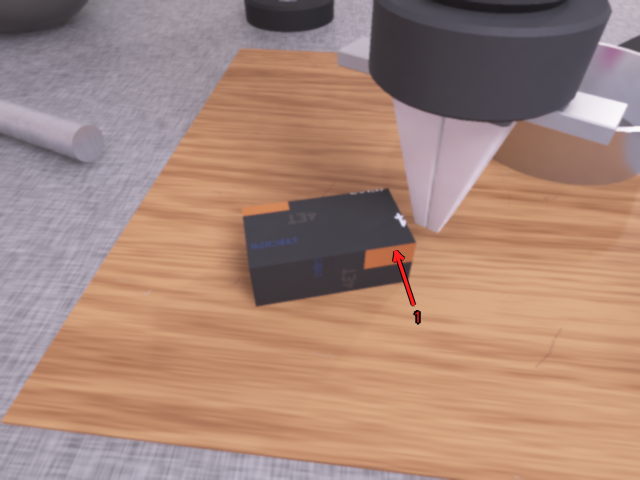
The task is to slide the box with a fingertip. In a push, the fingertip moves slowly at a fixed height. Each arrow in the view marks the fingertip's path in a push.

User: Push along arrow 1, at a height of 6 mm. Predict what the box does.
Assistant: It slides, and turns counterclockwise by about 30° (seen from above).
